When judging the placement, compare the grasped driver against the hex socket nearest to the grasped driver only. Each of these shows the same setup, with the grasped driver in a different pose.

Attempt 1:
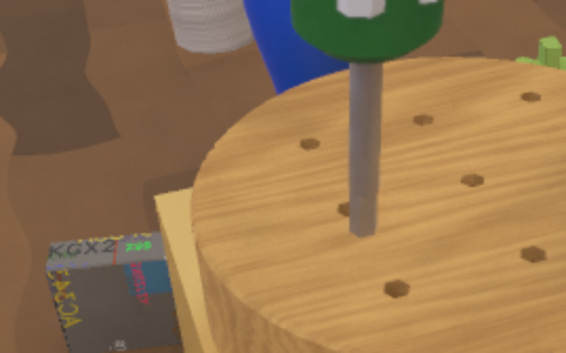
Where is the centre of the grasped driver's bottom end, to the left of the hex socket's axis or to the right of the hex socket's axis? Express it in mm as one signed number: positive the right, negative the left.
-6.0
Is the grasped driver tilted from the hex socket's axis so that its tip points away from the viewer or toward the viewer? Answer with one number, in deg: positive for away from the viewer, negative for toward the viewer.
5.9
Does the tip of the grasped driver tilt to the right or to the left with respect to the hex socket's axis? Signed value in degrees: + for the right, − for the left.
-2.0
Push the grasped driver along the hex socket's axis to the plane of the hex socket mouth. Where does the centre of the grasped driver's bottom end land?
[365, 295]
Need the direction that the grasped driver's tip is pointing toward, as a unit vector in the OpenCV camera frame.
[0.02, 0.72, 0.70]

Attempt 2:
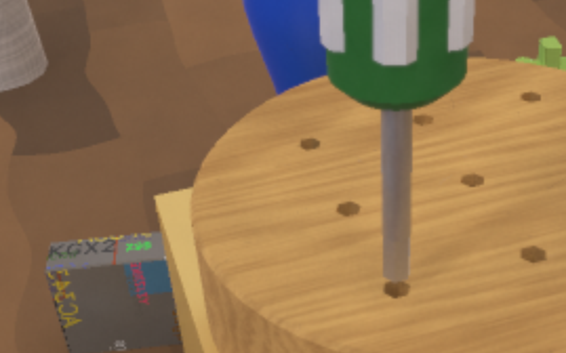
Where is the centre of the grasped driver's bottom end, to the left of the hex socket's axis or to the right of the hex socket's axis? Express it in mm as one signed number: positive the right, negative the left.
0.0
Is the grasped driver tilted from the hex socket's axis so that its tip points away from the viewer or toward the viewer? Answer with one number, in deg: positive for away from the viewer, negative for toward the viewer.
0.0
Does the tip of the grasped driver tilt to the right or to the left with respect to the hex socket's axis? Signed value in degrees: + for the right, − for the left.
0.0
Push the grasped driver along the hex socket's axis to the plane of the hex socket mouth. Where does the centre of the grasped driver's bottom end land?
[396, 288]
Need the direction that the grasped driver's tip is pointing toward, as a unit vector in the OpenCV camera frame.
[0.05, 0.79, 0.62]

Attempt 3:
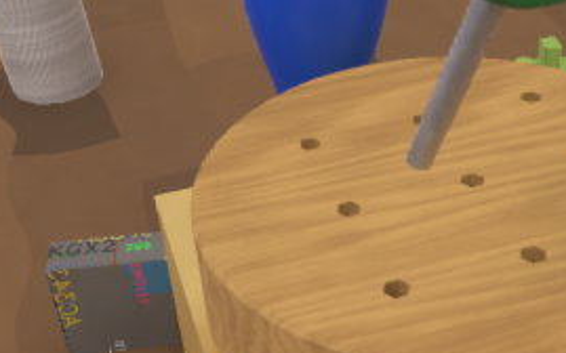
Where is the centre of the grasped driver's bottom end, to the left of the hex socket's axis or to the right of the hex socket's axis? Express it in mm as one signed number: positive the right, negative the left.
3.7
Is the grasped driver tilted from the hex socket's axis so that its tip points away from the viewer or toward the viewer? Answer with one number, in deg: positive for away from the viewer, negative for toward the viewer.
11.1
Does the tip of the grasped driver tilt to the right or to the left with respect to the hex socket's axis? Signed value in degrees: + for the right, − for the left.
-16.9
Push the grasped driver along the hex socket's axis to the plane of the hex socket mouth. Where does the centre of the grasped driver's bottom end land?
[416, 268]
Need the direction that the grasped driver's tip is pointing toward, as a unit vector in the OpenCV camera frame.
[-0.22, 0.62, 0.75]

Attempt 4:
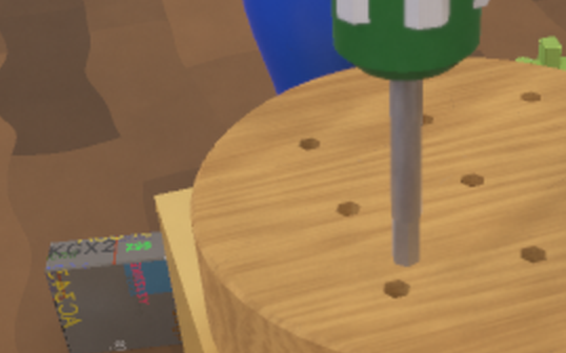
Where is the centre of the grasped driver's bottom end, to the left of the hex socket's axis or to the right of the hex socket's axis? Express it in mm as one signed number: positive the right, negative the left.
1.7
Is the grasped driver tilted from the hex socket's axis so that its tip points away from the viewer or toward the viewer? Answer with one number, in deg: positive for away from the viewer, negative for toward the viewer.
-0.7
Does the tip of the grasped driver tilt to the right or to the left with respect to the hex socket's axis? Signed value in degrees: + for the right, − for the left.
0.4
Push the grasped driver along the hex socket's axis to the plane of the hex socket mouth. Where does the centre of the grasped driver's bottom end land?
[405, 301]
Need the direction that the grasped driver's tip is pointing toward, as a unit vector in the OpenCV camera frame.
[0.06, 0.79, 0.61]

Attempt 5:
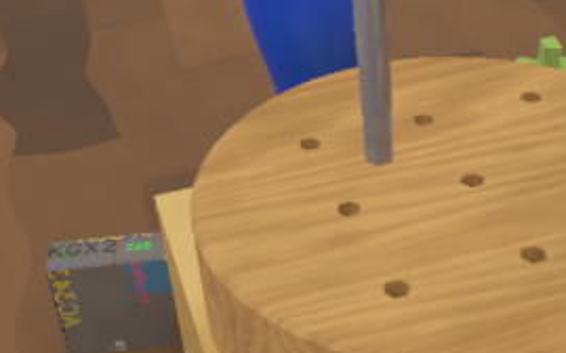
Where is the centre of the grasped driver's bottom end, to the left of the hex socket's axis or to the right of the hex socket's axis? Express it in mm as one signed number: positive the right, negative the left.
-2.8
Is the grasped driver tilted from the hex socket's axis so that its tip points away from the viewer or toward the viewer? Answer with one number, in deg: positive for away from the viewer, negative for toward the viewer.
0.0
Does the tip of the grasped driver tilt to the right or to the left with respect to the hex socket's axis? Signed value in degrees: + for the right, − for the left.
2.5
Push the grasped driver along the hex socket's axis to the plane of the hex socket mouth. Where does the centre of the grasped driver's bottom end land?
[381, 285]
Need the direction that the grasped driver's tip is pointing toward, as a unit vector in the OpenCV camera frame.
[0.10, 0.79, 0.61]

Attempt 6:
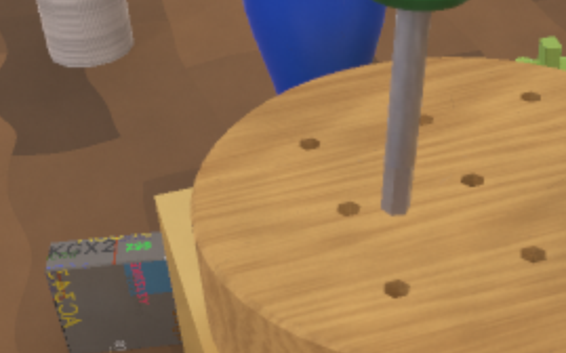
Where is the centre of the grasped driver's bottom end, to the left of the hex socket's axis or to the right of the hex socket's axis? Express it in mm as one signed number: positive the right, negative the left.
-0.2
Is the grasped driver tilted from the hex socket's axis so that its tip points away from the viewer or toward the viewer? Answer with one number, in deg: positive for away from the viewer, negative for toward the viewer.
-0.6
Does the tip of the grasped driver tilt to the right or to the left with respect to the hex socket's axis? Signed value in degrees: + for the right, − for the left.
-4.4
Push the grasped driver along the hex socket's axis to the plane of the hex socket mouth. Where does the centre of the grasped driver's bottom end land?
[395, 299]
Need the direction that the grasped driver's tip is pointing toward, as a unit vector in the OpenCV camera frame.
[-0.02, 0.79, 0.61]

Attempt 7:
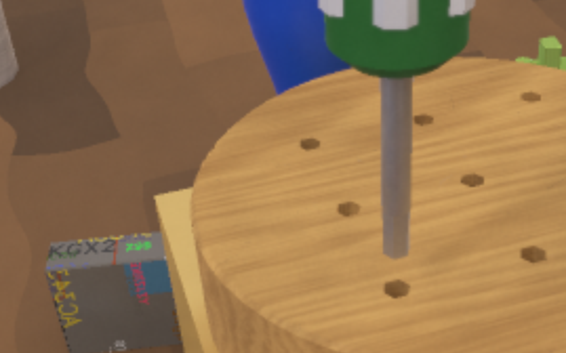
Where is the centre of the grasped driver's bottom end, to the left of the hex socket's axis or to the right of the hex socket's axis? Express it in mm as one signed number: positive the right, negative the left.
-0.1
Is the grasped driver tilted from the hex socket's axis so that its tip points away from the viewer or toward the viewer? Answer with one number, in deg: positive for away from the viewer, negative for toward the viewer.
0.0
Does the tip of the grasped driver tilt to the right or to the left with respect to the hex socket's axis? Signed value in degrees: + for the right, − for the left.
-0.1
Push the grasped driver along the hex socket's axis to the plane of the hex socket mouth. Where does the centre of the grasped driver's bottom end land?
[396, 289]
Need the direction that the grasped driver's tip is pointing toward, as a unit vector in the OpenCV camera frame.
[0.05, 0.79, 0.62]

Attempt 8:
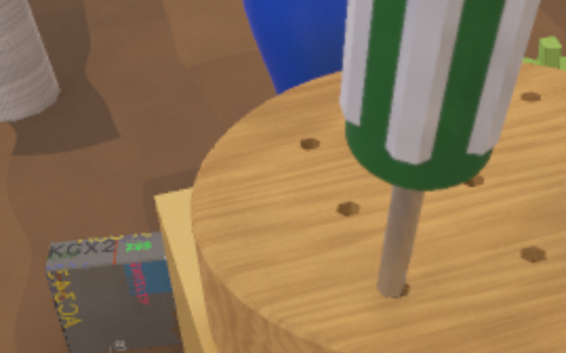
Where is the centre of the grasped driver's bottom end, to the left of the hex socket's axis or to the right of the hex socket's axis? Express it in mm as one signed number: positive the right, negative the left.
-1.2
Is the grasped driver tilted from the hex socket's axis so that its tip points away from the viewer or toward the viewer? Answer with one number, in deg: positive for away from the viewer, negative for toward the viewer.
16.4
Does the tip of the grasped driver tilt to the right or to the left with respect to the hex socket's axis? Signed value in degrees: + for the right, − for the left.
-6.1
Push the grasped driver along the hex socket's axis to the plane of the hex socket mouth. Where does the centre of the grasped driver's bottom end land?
[390, 298]
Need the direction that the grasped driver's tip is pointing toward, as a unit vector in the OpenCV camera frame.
[-0.04, 0.58, 0.82]
